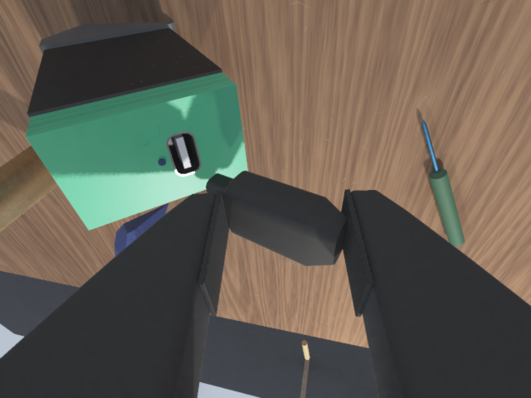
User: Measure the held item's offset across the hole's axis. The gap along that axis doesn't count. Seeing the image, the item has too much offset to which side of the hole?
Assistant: The right
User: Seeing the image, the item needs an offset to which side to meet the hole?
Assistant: The left
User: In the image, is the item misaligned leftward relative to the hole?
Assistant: No
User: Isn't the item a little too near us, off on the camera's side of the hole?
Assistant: No
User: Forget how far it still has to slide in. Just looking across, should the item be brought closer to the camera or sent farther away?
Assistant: closer
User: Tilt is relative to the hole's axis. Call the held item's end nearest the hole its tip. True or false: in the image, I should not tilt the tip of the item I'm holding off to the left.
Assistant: True
